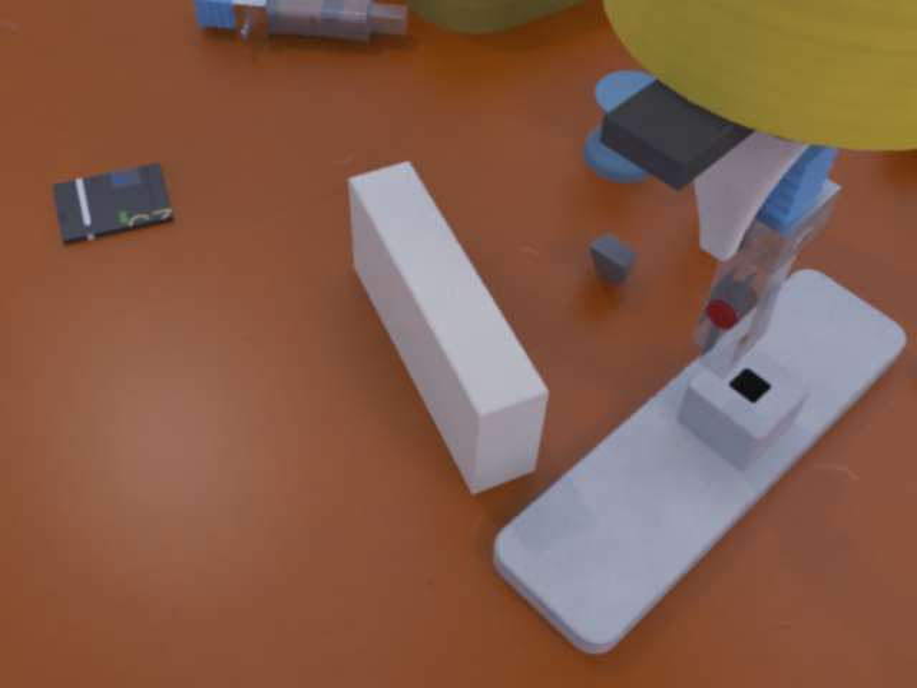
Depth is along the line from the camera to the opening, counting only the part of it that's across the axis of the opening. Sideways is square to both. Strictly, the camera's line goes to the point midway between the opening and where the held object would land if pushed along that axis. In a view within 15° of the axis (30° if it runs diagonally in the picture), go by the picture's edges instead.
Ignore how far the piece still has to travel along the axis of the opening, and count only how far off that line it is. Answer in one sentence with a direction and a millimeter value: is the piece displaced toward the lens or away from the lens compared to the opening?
It is displaced 5.7 mm toward the lens.
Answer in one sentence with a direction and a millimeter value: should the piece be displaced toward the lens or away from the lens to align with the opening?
It should be displaced 5.7 mm away from the lens.
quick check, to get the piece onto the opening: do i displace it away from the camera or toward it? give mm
away from the camera, 5.7 mm
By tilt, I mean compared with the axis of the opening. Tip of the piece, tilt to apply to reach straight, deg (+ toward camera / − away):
2°
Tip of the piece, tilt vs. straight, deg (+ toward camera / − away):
-2°
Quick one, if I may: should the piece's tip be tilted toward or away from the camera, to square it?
Toward
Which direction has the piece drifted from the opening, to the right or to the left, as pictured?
It has drifted to the left.
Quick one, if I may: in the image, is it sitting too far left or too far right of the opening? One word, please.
left
